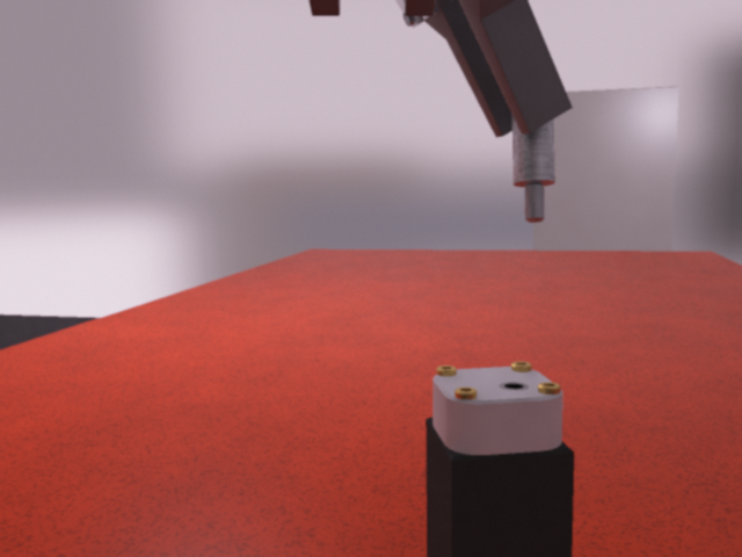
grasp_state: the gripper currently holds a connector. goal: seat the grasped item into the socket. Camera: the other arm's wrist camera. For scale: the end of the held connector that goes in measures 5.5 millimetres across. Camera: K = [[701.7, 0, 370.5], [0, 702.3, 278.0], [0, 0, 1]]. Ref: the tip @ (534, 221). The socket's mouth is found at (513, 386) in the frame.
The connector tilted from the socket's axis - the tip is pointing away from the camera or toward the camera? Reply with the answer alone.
toward

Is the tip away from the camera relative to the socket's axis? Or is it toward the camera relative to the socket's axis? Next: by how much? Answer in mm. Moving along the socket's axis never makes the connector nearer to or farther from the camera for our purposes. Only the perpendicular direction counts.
toward, 12 mm

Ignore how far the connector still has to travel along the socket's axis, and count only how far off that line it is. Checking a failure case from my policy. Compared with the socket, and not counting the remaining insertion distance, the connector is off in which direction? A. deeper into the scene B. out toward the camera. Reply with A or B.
B

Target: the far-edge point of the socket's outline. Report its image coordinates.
(514, 383)

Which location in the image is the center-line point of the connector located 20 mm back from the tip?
(533, 152)

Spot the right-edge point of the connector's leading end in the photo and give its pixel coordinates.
(541, 221)

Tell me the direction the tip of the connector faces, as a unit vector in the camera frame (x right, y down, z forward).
[0.01, 1.00, -0.06]

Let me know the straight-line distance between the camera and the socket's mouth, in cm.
22.8 cm

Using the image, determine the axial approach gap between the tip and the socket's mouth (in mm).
53 mm

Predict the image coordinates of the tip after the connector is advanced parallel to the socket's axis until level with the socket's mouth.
(532, 399)

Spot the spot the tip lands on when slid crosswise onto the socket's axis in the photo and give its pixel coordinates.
(515, 219)
